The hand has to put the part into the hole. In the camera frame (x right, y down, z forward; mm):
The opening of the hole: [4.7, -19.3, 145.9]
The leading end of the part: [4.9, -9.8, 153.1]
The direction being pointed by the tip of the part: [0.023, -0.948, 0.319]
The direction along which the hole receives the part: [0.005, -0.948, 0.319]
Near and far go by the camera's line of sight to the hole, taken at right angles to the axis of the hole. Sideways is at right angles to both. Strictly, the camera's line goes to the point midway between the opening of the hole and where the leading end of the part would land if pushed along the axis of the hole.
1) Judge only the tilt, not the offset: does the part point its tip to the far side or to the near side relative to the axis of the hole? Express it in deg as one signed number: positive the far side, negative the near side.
0
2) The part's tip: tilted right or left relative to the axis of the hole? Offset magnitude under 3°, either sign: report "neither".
neither
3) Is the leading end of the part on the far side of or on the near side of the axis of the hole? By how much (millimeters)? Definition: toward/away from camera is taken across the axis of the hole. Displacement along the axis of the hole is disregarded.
far side, 9.9 mm
